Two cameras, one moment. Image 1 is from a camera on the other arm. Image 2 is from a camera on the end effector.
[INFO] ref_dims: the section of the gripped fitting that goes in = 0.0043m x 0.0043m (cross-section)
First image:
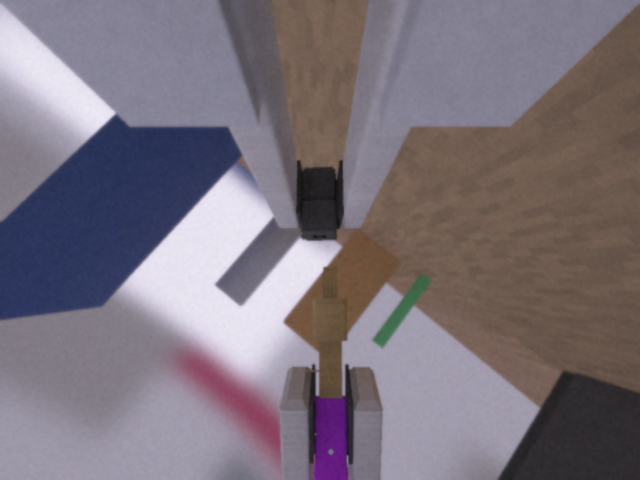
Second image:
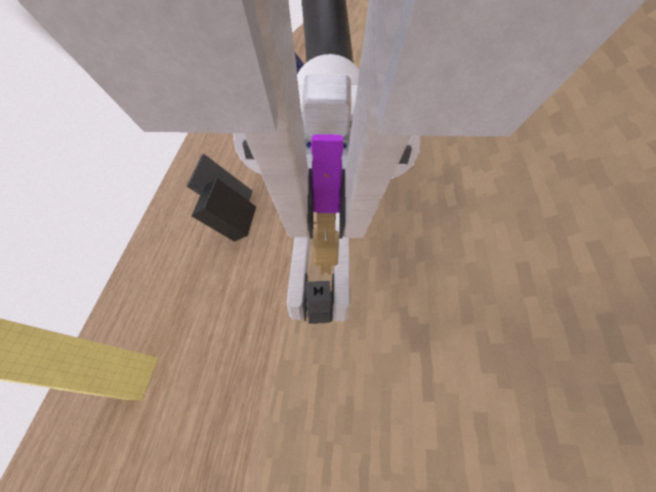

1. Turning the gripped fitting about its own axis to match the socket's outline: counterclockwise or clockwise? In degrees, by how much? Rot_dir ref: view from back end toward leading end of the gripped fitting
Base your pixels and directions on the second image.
Can't tell exactly from this view: somewhere between 21° clockwise and 8° counterclockwise. A closer look or another angle would help.

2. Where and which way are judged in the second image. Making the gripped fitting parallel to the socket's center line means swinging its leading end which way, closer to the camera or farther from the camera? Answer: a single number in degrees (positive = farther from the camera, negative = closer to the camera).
0

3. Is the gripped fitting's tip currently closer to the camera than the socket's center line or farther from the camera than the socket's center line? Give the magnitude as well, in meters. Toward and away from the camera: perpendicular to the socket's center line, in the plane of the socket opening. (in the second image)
0.0035 m farther

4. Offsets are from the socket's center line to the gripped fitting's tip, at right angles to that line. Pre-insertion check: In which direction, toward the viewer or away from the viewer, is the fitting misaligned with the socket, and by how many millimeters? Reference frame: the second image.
Away from the viewer, 3.5 mm

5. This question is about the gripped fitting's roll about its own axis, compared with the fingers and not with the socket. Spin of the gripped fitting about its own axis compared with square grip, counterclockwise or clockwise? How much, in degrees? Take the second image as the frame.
Hard to tell from this view: somewhere between 4° clockwise and 26° counterclockwise. I'd look again from closer, or from another side.
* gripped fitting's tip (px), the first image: (330, 267)
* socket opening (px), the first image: (319, 236)
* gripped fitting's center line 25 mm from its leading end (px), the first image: (330, 351)
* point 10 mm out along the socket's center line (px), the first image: (319, 265)
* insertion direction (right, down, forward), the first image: [0.00, -0.97, 0.26]
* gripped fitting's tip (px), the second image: (325, 270)
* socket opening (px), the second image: (318, 290)
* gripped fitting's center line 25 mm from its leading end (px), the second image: (326, 232)
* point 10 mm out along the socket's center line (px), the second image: (318, 279)
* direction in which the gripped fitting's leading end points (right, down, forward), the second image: [-0.01, 0.63, 0.78]
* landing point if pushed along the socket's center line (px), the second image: (325, 284)
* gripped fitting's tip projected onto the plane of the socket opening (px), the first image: (329, 233)

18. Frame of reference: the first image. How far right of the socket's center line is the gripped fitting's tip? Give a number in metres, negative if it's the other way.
0.0033

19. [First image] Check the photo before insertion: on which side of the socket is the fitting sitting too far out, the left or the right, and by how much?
The right, 3.3 mm
